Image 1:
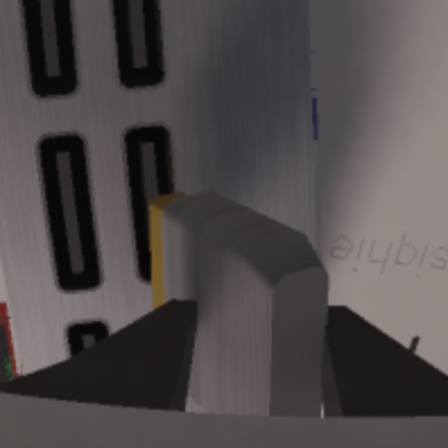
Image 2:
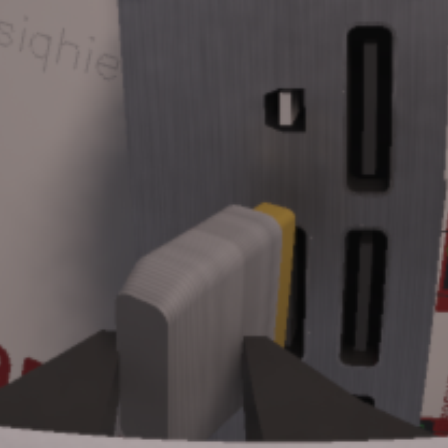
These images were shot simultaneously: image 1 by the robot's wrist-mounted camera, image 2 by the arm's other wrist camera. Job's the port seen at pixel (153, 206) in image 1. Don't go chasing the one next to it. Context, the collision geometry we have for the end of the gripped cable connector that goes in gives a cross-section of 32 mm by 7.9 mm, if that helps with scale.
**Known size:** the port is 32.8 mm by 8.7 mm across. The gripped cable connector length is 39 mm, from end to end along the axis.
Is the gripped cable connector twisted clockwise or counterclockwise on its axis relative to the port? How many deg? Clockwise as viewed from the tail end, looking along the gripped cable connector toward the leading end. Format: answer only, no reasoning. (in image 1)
clockwise, 5 deg

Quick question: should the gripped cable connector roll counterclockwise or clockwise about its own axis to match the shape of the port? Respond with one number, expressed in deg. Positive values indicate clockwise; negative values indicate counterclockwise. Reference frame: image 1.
-5

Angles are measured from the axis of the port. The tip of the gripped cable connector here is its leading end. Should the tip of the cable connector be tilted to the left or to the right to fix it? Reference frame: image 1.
The tip should be tilted to the right.

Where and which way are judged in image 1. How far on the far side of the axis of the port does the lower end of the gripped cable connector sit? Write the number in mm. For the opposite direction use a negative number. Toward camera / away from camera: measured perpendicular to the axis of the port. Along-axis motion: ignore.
9.6

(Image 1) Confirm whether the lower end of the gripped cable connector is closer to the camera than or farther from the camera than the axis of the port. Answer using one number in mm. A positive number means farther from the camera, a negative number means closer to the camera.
9.6
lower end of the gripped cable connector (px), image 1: (170, 274)
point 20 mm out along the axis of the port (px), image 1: (168, 247)
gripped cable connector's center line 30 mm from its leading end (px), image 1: (262, 338)
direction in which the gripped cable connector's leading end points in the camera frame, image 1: [-0.56, -0.11, 0.82]
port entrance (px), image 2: (285, 296)
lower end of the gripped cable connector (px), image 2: (272, 280)
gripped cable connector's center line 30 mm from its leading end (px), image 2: (178, 353)
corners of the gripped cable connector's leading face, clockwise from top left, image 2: (259, 200), (296, 210), (284, 353), (250, 340)
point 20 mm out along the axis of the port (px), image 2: (268, 345)
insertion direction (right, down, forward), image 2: [0.31, -0.23, 0.92]
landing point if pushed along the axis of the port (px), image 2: (282, 255)
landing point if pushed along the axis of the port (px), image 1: (161, 249)

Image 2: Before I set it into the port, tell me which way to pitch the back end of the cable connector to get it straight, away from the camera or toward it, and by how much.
Toward the camera by 7°

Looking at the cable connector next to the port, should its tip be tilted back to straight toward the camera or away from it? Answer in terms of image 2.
Its tip should be tilted back away from the camera.
